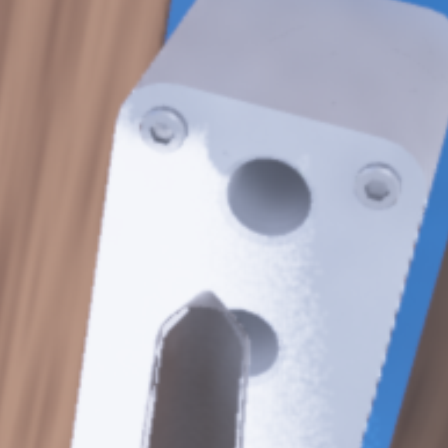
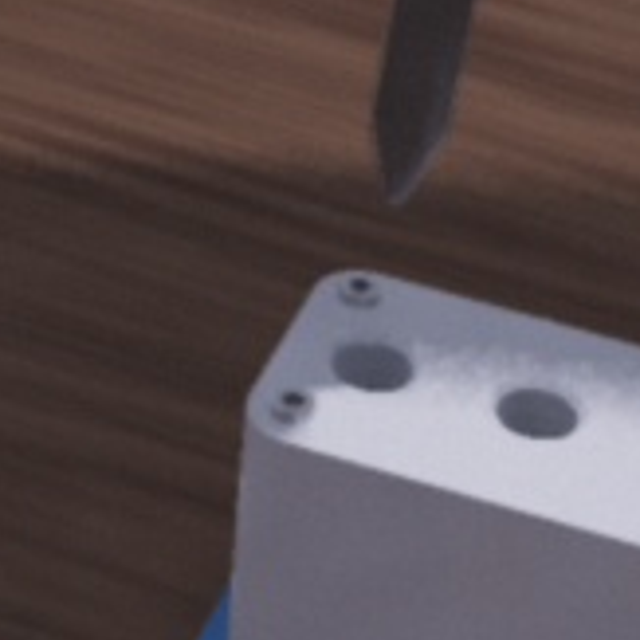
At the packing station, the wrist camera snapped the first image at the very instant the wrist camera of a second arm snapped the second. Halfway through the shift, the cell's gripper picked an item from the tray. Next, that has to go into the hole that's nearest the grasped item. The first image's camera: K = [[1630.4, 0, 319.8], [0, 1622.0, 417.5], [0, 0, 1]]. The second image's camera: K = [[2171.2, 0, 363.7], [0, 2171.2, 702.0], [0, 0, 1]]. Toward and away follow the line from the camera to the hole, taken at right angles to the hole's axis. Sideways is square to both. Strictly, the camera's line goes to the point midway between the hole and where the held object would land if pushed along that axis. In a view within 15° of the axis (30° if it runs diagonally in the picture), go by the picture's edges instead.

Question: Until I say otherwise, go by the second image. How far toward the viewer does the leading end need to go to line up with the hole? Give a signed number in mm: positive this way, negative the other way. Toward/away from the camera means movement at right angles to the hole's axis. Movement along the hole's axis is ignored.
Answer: -1.4
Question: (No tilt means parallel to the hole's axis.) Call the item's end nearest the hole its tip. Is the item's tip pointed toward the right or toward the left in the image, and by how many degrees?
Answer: Toward the left, 4°
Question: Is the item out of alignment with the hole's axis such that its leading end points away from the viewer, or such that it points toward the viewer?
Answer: toward
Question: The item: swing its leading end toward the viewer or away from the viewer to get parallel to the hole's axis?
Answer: away
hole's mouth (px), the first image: (267, 201)
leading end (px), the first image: (207, 298)
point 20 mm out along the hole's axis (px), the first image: (228, 285)
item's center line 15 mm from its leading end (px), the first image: (198, 385)
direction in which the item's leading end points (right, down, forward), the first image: [0.00, -0.61, 0.79]
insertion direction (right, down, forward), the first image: [0.18, -0.55, 0.82]
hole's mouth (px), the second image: (373, 362)
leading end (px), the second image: (393, 200)
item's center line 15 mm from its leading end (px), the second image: (420, 70)
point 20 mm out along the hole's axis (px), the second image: (392, 218)
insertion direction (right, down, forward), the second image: [-0.10, 0.69, 0.72]
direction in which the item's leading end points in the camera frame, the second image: [-0.18, 0.79, 0.58]
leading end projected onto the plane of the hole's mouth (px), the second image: (370, 369)
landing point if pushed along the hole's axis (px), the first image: (254, 198)
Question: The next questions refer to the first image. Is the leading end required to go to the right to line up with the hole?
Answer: yes
